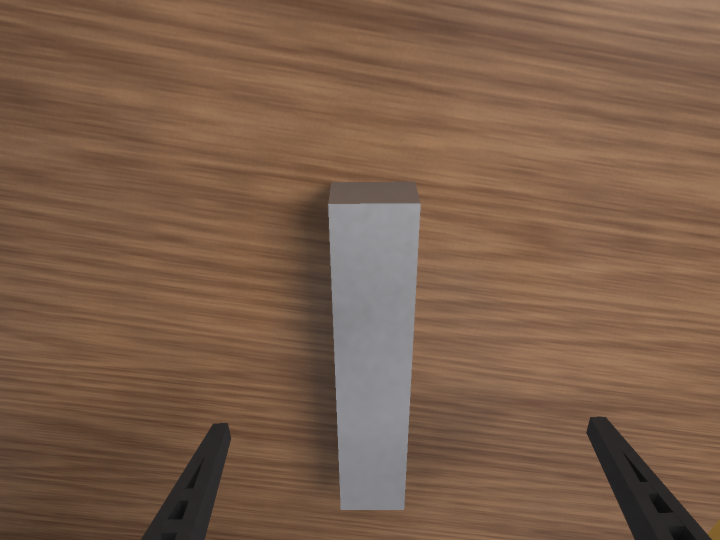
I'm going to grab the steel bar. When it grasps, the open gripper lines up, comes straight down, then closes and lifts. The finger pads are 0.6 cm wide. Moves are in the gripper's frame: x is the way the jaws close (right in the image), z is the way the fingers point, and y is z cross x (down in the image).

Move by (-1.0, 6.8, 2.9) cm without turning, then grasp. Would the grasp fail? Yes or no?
Yes

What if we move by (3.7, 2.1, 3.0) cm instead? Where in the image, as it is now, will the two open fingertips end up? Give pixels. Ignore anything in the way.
(358, 407) and (649, 402)
